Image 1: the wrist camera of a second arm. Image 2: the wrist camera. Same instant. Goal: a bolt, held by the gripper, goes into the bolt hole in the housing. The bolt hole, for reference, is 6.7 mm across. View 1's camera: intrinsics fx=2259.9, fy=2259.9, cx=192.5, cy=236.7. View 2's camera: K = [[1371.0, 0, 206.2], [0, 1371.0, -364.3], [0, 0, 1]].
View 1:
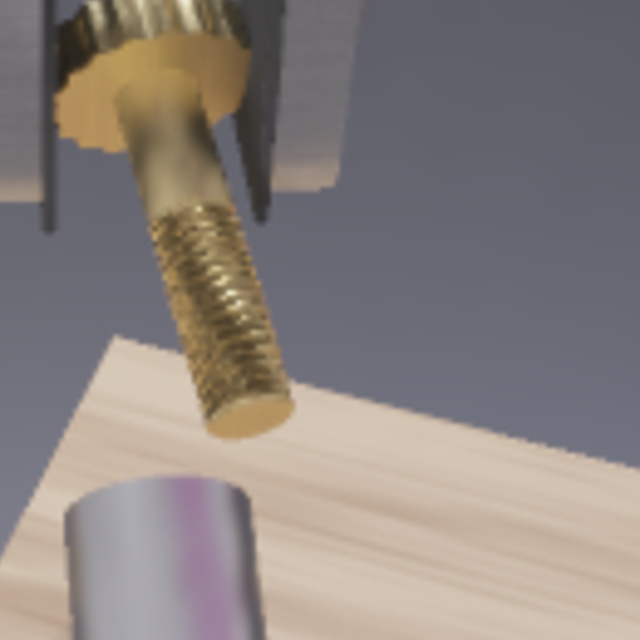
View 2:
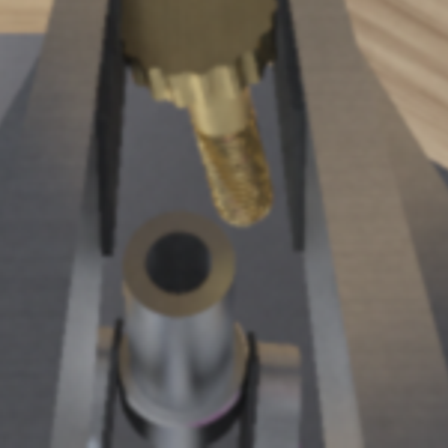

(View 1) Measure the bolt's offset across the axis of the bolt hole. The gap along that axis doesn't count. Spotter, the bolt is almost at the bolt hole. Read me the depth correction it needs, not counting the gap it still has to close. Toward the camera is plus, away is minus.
+3.3 mm
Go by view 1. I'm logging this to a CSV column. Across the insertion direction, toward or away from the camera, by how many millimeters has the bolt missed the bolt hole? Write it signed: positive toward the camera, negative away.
-3.3
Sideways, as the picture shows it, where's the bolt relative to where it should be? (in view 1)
Too far right
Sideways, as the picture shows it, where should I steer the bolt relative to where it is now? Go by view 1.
Further left
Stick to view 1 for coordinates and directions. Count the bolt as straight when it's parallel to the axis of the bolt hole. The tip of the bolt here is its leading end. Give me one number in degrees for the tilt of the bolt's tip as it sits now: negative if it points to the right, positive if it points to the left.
-9.0°
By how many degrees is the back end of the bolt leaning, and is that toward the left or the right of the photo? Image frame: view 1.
9.0°, toward the left.
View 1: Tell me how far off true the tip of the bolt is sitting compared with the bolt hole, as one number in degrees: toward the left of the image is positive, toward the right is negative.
-9.0°
